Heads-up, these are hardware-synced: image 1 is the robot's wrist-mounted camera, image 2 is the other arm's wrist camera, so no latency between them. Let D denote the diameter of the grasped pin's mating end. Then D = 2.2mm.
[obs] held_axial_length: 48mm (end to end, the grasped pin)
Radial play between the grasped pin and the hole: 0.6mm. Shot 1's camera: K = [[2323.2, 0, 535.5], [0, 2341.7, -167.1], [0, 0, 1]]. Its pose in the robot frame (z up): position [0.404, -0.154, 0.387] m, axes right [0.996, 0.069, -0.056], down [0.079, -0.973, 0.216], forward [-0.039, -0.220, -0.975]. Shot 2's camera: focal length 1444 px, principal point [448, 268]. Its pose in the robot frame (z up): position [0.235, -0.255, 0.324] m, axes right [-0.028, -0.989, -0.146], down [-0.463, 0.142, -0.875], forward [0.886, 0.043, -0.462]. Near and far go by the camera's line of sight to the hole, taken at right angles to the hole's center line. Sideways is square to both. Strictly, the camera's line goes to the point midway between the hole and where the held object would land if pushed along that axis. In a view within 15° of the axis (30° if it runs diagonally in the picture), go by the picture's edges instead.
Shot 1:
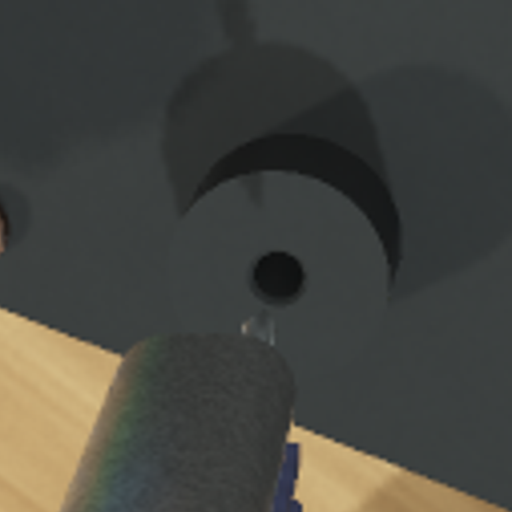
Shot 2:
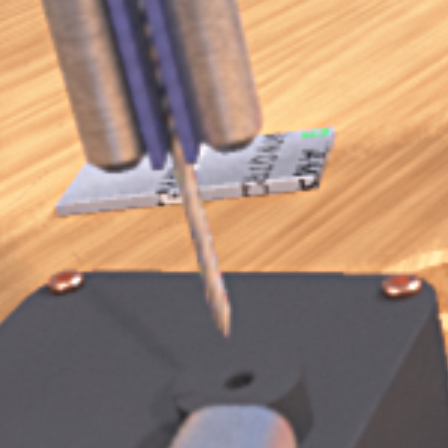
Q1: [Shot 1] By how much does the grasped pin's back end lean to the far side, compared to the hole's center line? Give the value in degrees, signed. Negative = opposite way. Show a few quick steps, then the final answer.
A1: If it were straight, the grasped pin would be seen about 26° from end-on
It's seen about 24° from end-on
Its back end leans 26 - 24 = 2° to the near side, so its tip points to the far side
So: -2
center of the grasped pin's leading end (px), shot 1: [264, 311]
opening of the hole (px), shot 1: [277, 277]
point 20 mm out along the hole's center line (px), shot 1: [224, 409]
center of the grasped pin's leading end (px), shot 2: [227, 339]
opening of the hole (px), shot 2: [237, 379]
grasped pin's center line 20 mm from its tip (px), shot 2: [187, 181]
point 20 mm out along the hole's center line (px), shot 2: [199, 229]
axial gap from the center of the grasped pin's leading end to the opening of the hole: 5.6 mm
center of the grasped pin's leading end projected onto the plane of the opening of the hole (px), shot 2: [237, 379]
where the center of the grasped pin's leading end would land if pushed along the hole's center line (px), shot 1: [277, 277]
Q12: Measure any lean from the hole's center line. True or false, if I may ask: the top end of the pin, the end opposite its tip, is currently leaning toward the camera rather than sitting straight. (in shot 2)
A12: False
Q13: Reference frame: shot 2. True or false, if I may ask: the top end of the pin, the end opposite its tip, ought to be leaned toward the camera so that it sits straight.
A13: True
